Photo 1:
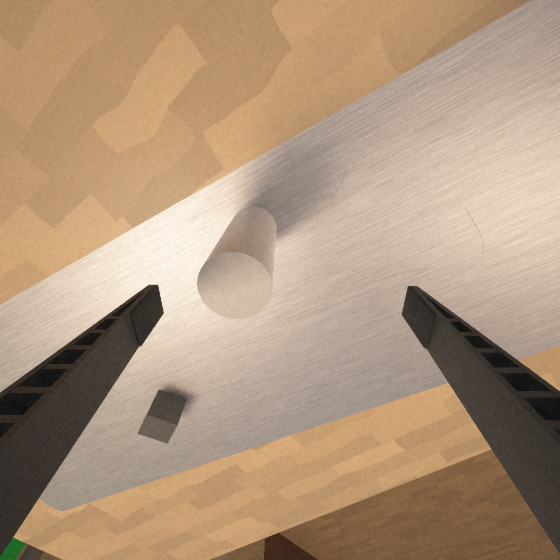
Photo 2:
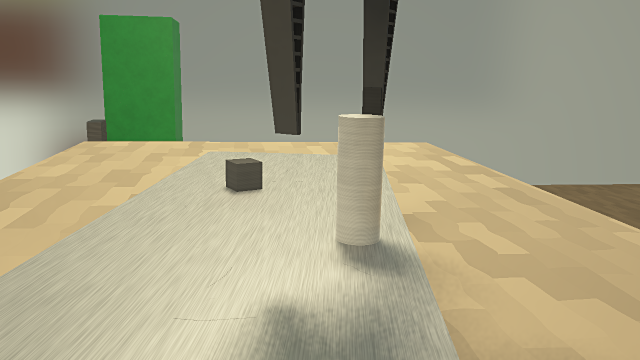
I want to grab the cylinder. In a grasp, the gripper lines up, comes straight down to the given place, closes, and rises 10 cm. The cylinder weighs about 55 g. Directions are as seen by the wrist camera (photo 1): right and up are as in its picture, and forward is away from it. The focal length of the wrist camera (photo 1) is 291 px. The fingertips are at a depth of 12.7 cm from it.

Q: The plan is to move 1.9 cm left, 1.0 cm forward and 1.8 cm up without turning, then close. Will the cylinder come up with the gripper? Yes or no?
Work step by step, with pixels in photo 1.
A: Open fingertips: [129, 260] and [353, 261]
Their height above the table: 6.1 cm
Way in: clear.
The fingers overlap it by 2.3 cm from their tips.
Width at the pads: 3.0 cm
Once gripped, the pads press on it head-on.
Weight: about 55 g
Center of mass: [246, 251], 0.2 cm horizontally from the middle of where it's gripped
The pads can hold that.
Answer: Yes

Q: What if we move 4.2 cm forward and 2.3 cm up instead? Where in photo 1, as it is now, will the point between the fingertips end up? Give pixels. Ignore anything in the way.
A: [281, 255]

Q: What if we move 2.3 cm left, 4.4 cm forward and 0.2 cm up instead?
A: [242, 291]

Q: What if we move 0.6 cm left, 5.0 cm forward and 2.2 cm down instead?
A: [271, 329]

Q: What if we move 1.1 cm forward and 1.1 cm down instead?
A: [282, 322]
